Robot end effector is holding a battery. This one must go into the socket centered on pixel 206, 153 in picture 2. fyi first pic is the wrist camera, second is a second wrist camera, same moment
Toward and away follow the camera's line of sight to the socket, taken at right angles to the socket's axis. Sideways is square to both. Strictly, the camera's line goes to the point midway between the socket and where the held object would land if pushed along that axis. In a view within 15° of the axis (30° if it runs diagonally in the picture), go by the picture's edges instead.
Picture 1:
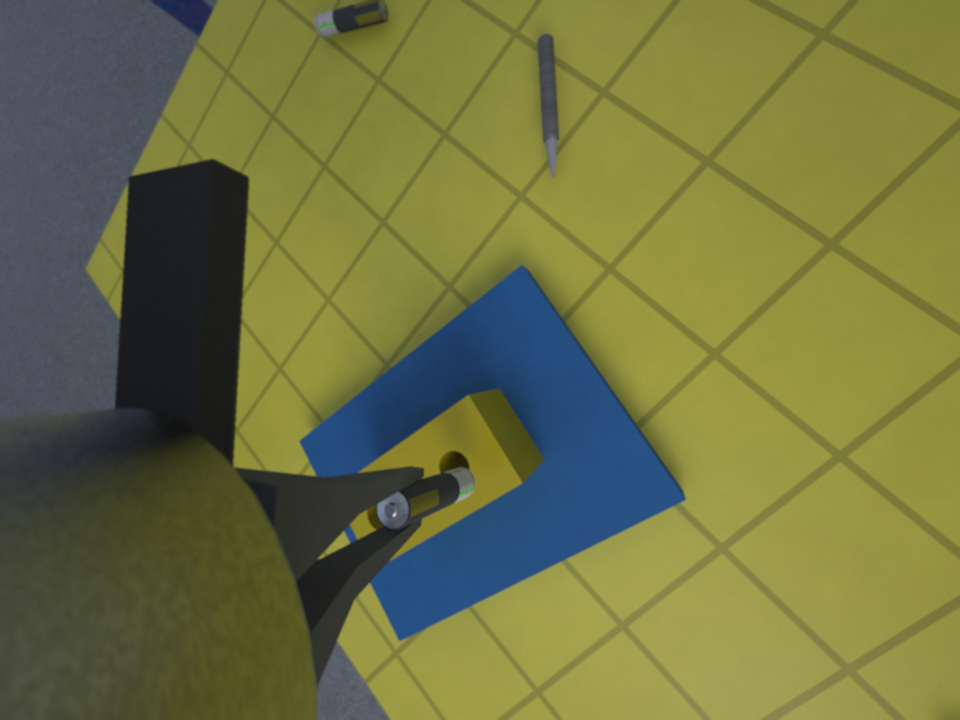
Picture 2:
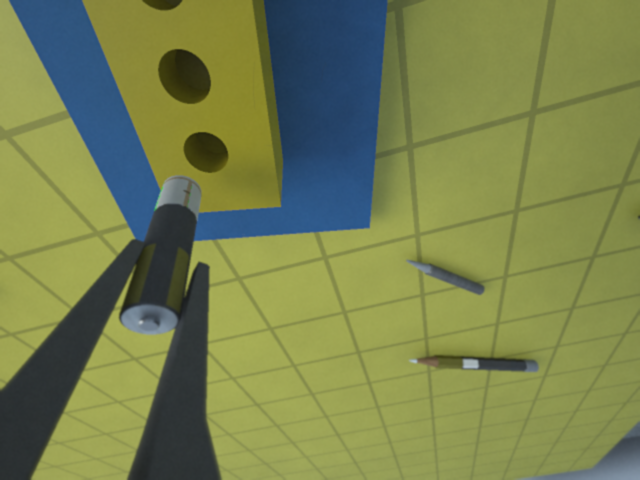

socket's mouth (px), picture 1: [454, 467]
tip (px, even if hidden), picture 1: [462, 482]
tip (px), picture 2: [182, 190]
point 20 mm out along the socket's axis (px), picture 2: [189, 185]
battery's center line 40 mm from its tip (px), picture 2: [154, 303]
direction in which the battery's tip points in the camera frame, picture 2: [-0.18, -0.67, 0.72]
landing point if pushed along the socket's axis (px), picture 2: [192, 172]
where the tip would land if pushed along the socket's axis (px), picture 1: [474, 474]
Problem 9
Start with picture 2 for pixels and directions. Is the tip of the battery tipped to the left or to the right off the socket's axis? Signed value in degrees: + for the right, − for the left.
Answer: -7.2
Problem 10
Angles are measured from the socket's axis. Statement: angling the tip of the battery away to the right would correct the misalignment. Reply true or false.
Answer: true
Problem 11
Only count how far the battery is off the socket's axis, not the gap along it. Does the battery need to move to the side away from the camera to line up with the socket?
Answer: No
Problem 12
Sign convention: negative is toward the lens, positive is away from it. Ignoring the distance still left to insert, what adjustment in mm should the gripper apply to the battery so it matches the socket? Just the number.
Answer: -8.6
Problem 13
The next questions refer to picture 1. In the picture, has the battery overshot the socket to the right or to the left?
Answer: It has overshot to the right.
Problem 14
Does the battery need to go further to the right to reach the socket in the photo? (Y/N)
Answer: N
